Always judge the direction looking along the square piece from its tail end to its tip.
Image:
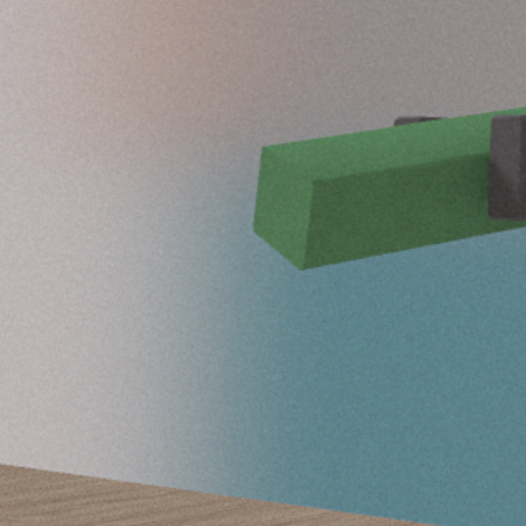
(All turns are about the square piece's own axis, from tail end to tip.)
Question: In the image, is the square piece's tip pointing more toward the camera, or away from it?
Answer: Toward
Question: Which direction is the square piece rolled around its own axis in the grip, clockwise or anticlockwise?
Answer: Anticlockwise
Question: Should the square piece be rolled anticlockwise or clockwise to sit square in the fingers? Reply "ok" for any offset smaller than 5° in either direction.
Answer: Clockwise
